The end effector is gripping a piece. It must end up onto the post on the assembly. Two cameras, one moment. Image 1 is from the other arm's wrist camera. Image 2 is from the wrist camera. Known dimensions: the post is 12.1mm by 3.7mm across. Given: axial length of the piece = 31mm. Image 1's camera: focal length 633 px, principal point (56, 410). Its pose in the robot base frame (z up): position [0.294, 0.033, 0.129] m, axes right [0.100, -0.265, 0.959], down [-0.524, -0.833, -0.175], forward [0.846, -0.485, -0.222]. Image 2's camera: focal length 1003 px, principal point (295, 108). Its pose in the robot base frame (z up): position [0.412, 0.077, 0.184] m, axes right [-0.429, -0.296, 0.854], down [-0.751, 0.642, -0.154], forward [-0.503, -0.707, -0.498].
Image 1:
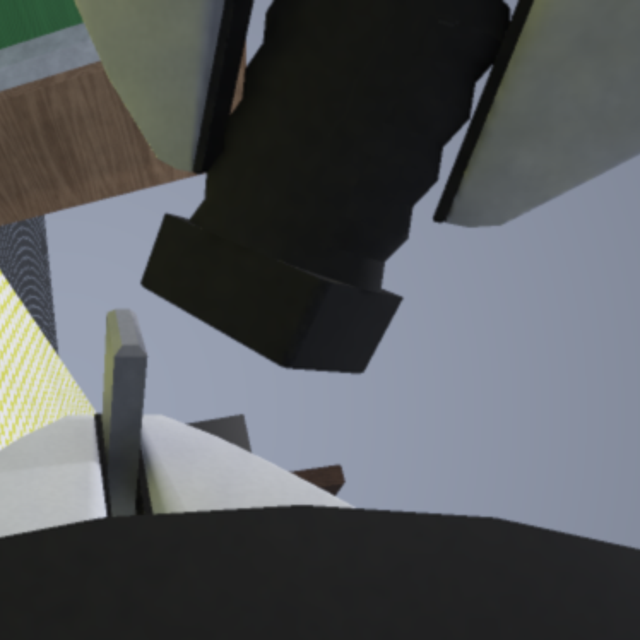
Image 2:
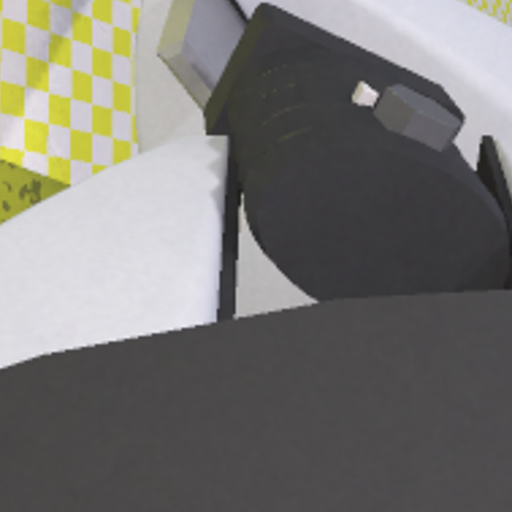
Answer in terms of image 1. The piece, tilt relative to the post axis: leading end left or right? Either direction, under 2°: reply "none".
Left
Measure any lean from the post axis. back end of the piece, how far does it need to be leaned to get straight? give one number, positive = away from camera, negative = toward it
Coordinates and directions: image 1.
-11.0°
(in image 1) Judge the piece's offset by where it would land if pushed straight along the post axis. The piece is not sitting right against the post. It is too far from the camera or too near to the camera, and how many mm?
Too near to the camera, by 3.4 mm.
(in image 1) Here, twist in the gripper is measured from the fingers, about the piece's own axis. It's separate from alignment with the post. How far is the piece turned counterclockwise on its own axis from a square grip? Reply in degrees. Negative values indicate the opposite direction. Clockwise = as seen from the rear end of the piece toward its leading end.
-26.5
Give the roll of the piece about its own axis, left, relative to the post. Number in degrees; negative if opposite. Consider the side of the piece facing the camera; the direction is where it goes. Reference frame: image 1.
-30.7
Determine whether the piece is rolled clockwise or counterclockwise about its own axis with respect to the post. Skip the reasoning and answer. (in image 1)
Counterclockwise
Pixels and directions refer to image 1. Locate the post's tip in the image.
(126, 326)
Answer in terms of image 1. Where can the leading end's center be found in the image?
(244, 327)
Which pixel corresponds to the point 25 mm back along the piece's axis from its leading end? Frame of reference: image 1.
(353, 75)
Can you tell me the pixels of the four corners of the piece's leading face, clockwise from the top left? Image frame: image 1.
(135, 283), (216, 297), (366, 375), (284, 369)
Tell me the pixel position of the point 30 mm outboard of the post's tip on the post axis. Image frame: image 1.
(145, 28)
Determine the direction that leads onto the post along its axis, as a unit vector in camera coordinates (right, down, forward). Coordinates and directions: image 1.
[0.00, 0.85, 0.53]
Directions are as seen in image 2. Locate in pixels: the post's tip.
(200, 91)
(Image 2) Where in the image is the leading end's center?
(324, 101)
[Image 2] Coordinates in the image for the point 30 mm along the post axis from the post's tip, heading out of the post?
(152, 294)
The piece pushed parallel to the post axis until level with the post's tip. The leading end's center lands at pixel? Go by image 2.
(325, 87)
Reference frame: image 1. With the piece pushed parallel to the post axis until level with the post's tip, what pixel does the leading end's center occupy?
(240, 348)
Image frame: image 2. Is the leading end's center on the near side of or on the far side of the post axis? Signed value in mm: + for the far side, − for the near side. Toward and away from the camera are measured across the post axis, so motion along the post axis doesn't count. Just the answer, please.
-2.9
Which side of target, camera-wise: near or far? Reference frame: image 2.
Near.
